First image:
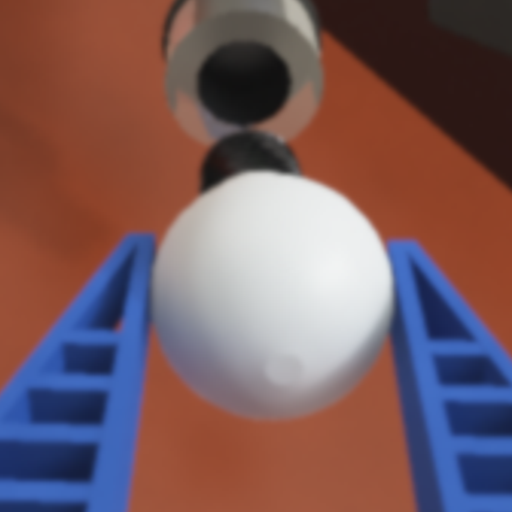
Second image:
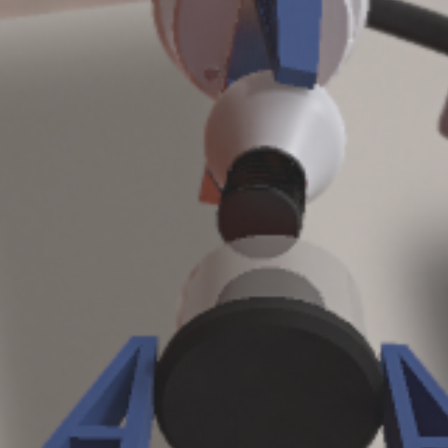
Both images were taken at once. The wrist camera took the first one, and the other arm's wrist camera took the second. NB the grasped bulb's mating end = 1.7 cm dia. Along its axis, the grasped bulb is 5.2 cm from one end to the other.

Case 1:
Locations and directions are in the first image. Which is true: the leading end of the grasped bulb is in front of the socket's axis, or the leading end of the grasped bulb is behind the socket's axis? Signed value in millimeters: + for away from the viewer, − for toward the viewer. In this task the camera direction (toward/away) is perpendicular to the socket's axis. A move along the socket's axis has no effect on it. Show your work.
The first image: leading end at (248, 172), socket at (244, 84)
The second image: leading end at (258, 225), socket at (270, 314)
Let g be the gap along the axis, d the offset away from the first image's camera, and s the offset to the right in the first image
s ≈ -0.1 mm
In the first image it looks 14.7 mm out along the axis: 0.42 g + 0.91 d = 14.7
In the second image it looks 17.0 mm out along the axis: 0.57 g + 0.23 d + 0.79 s = 17.0
Solving: g = 28.8 mm, d = 2.9 mm
Answer: 2.9
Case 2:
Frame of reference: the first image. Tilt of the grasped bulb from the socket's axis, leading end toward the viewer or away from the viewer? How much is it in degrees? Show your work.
If it were straight, the grasped bulb would be seen about 30° from end-on
It's seen about 27° from end-on
Its back end leans 30 - 27 = 3° toward the viewer, so its leading end points away from the viewer
Answer: 3 degrees away
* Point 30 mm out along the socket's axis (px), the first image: (248, 161)
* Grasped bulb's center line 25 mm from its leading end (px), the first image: (262, 249)
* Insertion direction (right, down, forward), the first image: [-0.02, -0.45, 0.89]
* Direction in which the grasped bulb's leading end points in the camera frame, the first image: [-0.07, -0.40, 0.92]
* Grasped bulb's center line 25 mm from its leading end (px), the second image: (269, 165)
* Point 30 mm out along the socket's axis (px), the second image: (272, 225)
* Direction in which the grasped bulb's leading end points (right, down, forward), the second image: [-0.10, 0.51, -0.85]
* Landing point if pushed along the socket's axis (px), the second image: (254, 311)
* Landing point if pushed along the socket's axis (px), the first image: (244, 97)
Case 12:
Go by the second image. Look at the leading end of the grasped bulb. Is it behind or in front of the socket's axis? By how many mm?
0.6 mm in front
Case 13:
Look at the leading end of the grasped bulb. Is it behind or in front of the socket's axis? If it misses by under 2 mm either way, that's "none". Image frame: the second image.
none
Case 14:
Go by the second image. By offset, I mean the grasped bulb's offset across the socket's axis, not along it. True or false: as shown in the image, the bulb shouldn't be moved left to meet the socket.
True
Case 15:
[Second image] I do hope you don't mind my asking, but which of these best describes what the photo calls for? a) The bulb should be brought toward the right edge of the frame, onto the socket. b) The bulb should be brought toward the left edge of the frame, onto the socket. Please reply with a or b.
a
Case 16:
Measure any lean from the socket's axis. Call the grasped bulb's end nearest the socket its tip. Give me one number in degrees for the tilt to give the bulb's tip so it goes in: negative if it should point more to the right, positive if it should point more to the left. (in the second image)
-4°
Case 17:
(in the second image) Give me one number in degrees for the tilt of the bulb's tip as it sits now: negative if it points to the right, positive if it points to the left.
+4°
